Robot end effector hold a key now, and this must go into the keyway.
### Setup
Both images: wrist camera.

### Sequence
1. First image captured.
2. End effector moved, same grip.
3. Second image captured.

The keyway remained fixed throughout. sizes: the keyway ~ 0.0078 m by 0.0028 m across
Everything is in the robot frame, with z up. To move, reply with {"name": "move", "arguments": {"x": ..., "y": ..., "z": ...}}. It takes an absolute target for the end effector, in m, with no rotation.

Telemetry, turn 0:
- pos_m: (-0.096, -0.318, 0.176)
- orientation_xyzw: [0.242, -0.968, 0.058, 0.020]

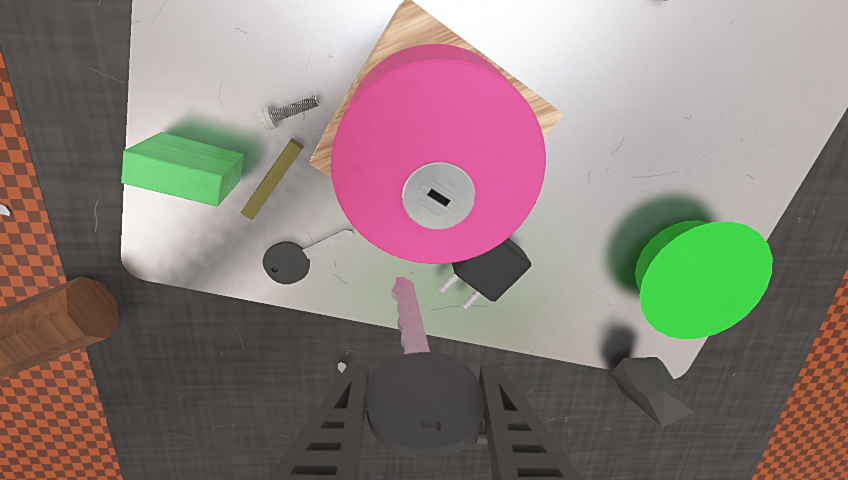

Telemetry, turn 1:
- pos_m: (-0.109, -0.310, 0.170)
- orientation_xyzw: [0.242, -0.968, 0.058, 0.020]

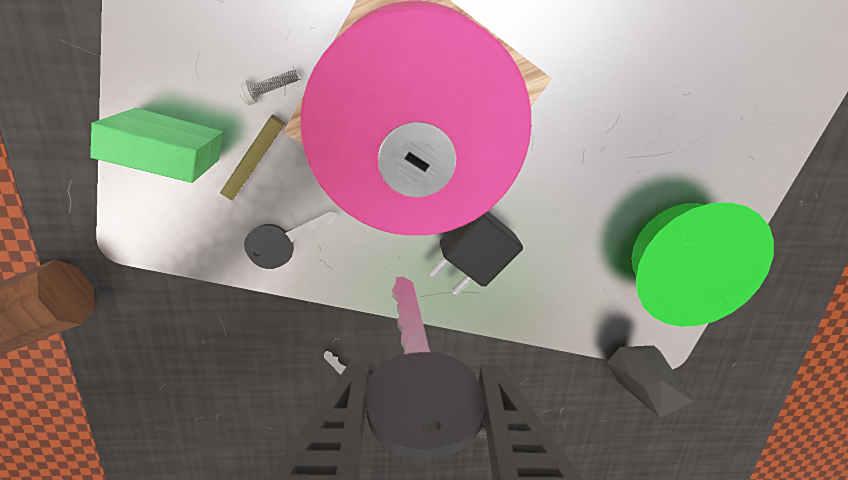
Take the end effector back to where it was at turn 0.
{"name": "move", "arguments": {"x": -0.096, "y": -0.318, "z": 0.176}}

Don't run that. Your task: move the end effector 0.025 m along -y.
{"name": "move", "arguments": {"x": -0.109, "y": -0.335, "z": 0.170}}
